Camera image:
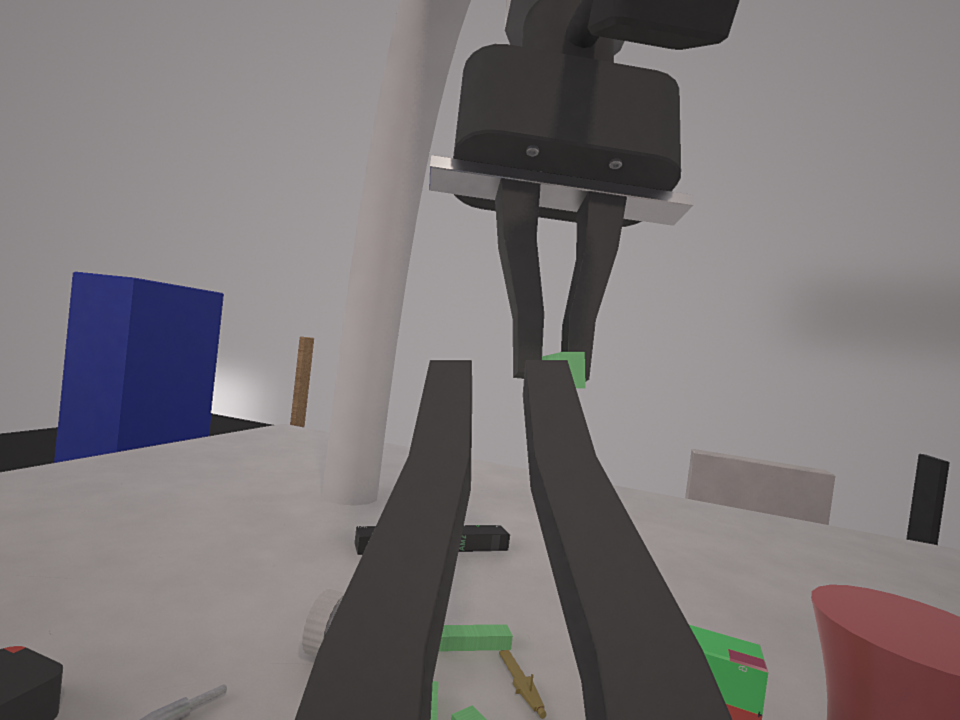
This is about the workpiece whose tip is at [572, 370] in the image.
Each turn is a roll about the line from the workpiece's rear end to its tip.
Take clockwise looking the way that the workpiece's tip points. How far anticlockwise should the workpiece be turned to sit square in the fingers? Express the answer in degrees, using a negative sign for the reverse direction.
7
